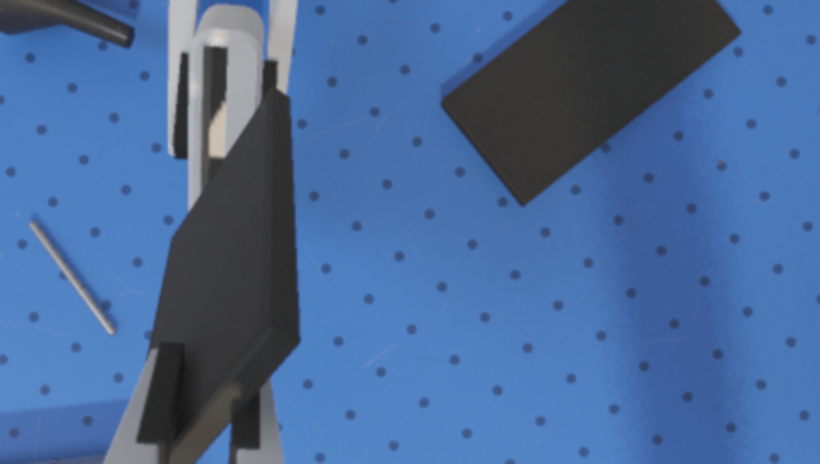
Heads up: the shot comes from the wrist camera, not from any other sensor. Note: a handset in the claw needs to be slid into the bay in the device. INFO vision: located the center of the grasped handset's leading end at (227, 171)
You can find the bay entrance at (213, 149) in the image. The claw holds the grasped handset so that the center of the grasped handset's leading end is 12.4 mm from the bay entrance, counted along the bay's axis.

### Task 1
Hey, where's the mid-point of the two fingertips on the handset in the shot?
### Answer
(210, 361)
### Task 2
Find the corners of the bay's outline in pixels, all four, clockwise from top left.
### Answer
(203, 45), (228, 47), (221, 239), (200, 237)
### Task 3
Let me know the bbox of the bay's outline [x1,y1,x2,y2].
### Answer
[200, 45, 228, 239]
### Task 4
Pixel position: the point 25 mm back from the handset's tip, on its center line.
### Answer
(223, 203)
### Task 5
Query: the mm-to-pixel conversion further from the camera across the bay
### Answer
2.8
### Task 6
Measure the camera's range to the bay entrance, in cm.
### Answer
29.5 cm
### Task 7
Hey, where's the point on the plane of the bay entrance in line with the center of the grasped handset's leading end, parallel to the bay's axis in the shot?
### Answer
(228, 160)
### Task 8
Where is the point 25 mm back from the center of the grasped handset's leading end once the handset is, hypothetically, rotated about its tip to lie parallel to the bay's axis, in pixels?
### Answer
(224, 196)
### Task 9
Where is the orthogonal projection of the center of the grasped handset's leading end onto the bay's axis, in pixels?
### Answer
(211, 160)
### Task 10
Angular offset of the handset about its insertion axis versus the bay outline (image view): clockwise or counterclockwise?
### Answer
clockwise
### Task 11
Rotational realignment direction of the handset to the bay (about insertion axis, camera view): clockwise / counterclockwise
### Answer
counterclockwise
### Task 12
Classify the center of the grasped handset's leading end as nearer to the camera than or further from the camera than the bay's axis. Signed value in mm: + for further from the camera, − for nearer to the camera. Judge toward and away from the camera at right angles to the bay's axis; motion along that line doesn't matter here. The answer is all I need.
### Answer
+2.6
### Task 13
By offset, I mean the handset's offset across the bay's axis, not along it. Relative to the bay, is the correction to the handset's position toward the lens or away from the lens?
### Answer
Toward the lens
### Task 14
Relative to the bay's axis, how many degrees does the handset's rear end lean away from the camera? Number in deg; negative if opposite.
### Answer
+6
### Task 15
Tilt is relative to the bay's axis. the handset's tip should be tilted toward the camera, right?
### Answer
no
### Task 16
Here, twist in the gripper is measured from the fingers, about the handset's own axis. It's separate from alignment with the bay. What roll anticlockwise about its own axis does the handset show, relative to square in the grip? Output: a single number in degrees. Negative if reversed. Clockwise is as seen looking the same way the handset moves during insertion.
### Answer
-30
